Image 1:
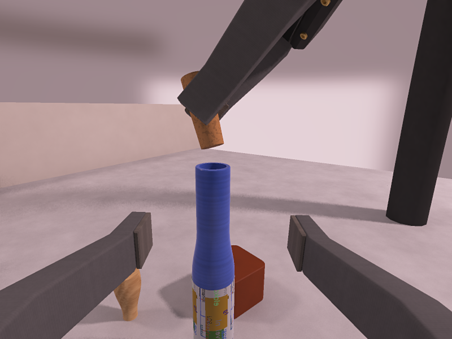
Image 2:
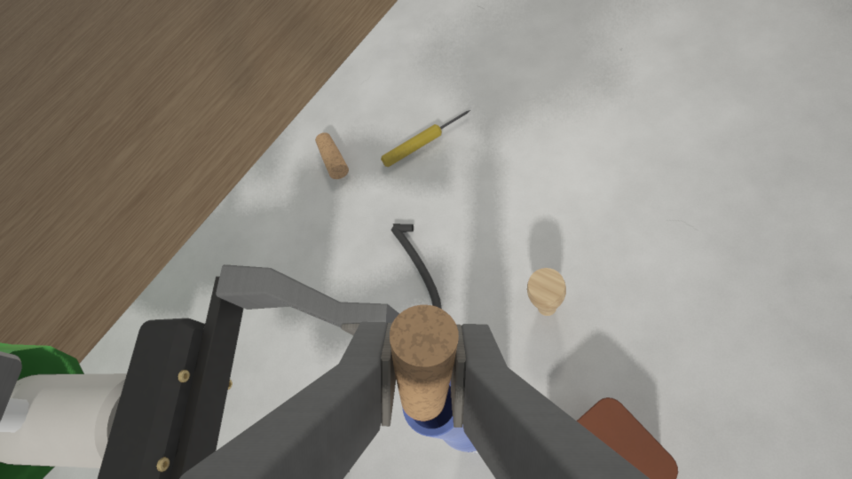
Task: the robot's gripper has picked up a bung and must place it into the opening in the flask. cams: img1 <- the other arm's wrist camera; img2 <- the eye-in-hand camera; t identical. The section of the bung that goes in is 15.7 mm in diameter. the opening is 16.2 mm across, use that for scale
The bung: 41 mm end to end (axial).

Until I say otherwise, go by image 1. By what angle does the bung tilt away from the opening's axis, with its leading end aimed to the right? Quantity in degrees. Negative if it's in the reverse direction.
14
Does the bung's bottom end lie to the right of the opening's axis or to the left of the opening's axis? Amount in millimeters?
left, 0.1 mm
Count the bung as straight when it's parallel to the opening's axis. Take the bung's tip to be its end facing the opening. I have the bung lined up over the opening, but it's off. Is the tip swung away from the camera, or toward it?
Toward the camera.
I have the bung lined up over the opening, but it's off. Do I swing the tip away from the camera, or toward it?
Away from the camera.
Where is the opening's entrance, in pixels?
x=212, y=166
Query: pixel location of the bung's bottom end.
x=212, y=146
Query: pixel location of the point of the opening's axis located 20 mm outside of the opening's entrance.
x=212, y=131
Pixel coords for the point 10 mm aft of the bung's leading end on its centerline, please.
x=208, y=129
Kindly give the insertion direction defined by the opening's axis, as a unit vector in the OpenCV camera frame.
[-0.01, 0.97, 0.25]
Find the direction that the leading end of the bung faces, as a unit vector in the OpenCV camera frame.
[0.25, 0.97, 0.01]
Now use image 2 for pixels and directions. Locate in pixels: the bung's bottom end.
x=422, y=398
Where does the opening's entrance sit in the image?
x=432, y=402
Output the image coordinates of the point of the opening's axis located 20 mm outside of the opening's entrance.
x=416, y=395
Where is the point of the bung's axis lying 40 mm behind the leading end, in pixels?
x=424, y=336
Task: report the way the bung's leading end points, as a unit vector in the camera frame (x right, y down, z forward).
[-0.02, 0.63, 0.77]
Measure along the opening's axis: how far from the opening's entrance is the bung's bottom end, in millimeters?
11.7 mm
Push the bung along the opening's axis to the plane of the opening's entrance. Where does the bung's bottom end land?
x=431, y=402
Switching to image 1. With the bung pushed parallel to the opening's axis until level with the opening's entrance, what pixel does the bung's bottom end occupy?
x=212, y=166
